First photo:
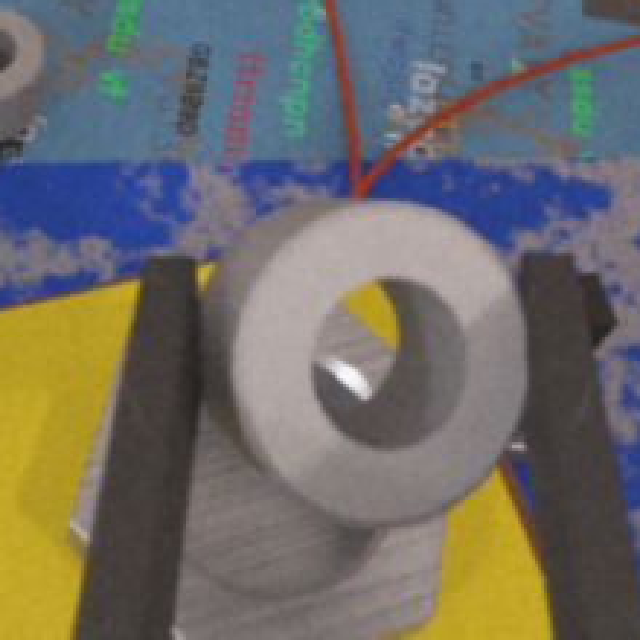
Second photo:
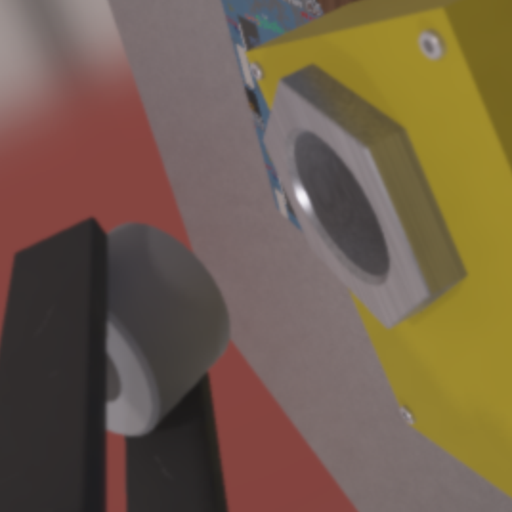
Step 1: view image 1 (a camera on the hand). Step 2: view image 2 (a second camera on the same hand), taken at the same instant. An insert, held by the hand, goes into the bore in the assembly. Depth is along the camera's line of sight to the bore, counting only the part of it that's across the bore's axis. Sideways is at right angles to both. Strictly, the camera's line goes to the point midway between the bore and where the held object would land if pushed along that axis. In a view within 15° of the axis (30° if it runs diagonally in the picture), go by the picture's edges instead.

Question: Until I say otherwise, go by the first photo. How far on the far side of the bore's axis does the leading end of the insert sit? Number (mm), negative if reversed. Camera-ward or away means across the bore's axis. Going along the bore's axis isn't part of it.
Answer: 0.0

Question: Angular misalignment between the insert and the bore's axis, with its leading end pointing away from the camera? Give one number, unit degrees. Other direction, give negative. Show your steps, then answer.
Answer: Leading end at (328, 337)
20 mm back along its center line: (378, 358)
If it were straight, that would be at (360, 263)
The difference has a component of 66.3 px nearer to the camera
At about 7.9 px/mm, that's 66.3 / 7.9 = 8.4 mm
Its tail end leans asin(8.4 / 20) = 25° that way, so its leading end points further from the camera
Answer: 25

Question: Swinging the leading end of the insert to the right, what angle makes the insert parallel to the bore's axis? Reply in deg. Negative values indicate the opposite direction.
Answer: 18

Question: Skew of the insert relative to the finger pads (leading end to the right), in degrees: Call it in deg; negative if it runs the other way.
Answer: -18

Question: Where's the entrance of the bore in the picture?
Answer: (275, 462)

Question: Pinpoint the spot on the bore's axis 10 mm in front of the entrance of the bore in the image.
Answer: (286, 436)

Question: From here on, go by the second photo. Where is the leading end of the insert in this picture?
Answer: (162, 294)

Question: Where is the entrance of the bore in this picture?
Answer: (333, 206)

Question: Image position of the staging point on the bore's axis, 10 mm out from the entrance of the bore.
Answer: (295, 225)

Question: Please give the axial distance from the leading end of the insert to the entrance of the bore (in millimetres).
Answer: 43.5 mm

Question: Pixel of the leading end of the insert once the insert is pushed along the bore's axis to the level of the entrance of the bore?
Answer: (333, 206)

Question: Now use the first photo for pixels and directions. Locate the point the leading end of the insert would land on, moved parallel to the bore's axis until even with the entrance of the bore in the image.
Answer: (275, 462)

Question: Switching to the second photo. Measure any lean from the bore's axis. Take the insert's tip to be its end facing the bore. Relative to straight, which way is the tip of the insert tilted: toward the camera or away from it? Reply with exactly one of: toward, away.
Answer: away

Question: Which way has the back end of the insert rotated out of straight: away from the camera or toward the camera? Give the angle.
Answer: Toward the camera, 29°
